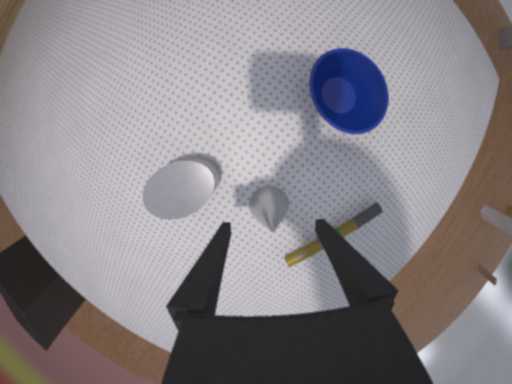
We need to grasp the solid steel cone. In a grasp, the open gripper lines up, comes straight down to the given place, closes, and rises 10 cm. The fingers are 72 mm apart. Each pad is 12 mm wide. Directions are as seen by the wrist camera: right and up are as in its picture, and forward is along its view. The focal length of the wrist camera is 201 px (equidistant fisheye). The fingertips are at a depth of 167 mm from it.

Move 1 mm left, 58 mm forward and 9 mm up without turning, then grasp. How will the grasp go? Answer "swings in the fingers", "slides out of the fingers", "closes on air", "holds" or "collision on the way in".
holds

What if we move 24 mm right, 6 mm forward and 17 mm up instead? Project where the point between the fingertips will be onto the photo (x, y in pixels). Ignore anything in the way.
[300, 206]

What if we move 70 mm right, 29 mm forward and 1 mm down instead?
[337, 220]

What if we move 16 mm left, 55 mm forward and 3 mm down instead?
[255, 220]

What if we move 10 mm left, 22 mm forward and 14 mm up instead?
[260, 207]

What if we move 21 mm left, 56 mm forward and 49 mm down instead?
[251, 259]

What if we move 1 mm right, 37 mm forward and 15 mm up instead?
[271, 205]

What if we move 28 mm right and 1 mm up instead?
[306, 224]

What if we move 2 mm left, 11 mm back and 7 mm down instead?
[272, 237]
